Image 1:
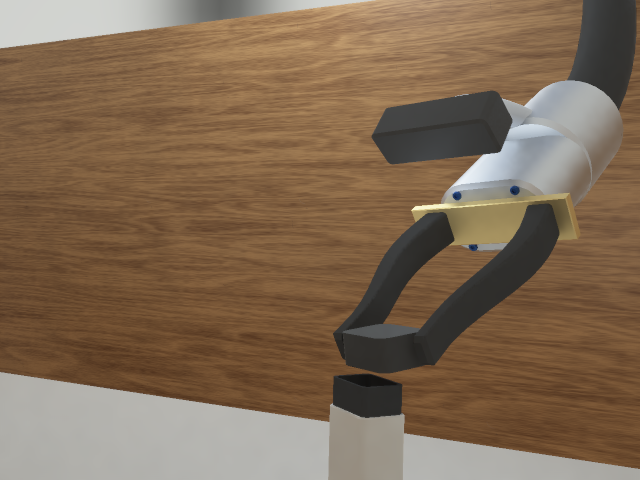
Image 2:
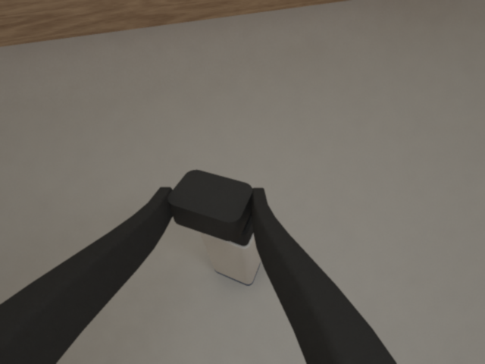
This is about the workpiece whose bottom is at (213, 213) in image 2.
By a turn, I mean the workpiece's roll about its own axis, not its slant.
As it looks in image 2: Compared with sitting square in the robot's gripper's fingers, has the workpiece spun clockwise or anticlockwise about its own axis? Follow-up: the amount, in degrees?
20.7 degrees clockwise

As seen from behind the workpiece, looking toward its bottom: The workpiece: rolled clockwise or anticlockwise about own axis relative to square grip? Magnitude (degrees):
20.7 degrees clockwise

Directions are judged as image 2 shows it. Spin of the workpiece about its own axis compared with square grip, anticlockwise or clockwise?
clockwise
